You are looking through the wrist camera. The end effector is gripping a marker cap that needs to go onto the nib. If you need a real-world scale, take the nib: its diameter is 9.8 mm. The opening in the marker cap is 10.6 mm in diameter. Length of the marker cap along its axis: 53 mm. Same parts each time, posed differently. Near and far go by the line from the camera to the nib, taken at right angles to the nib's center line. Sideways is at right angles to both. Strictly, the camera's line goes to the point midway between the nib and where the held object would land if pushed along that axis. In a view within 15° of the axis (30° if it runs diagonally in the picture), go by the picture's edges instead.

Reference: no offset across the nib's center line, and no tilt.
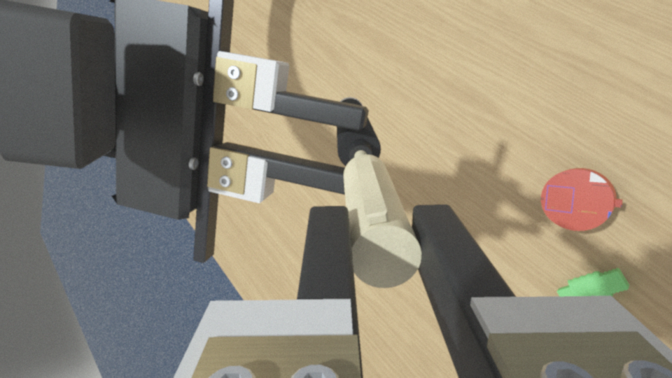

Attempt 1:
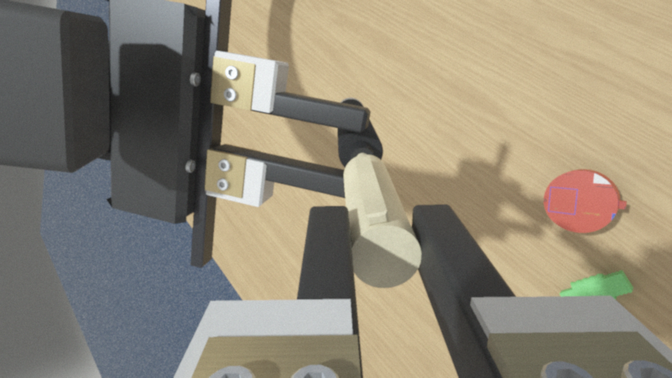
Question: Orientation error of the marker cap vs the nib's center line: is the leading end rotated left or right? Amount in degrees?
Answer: 0°

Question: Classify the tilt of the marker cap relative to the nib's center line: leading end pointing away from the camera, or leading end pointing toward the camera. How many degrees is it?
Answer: 0°
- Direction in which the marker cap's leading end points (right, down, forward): [-0.01, -0.35, 0.94]

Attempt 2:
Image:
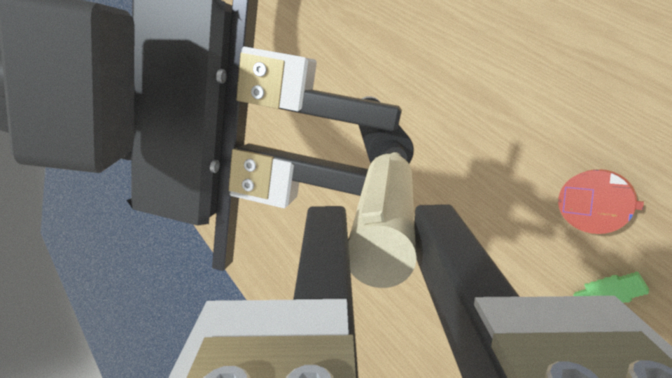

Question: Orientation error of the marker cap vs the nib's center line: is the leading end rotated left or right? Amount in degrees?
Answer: Right, 9°
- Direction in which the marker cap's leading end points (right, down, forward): [0.17, -0.35, 0.92]

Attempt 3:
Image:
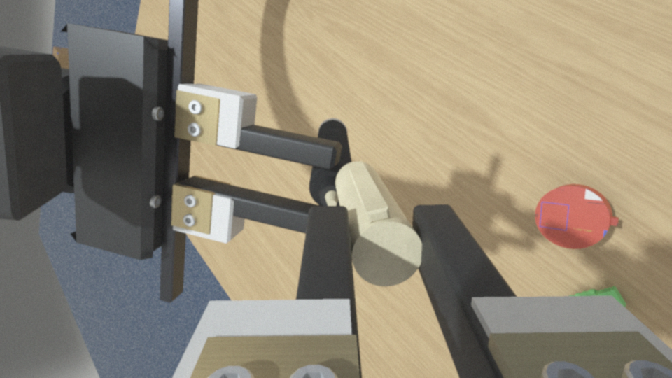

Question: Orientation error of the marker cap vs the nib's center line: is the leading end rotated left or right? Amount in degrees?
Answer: Left, 4°

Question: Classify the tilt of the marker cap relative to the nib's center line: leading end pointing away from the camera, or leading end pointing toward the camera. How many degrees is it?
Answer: Away, 3°
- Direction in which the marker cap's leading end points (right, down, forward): [-0.06, -0.29, 0.95]

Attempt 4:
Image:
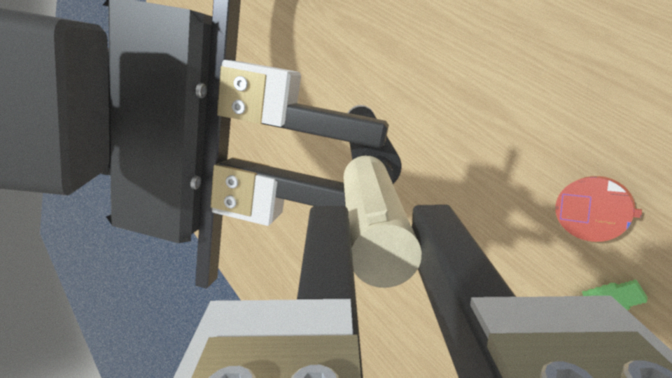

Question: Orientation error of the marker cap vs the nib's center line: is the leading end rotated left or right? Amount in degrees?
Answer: 0°

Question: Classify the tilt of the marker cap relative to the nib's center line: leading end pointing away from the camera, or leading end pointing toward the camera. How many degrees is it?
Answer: Away, 1°
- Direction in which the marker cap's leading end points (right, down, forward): [-0.01, -0.33, 0.94]

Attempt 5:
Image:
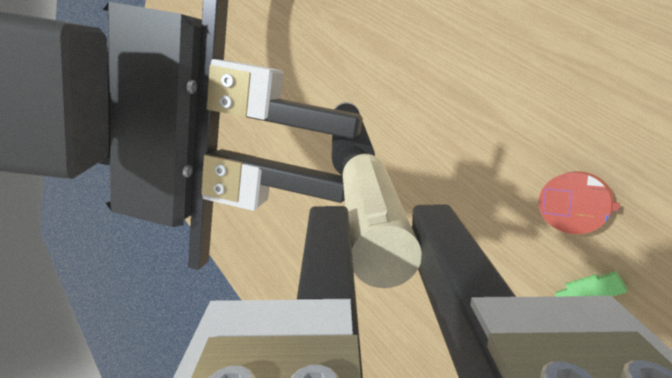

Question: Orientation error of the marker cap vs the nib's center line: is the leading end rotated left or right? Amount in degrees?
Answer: 0°

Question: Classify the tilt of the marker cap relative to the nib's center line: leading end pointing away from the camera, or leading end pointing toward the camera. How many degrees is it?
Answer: 0°
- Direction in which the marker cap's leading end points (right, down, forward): [-0.01, -0.35, 0.94]
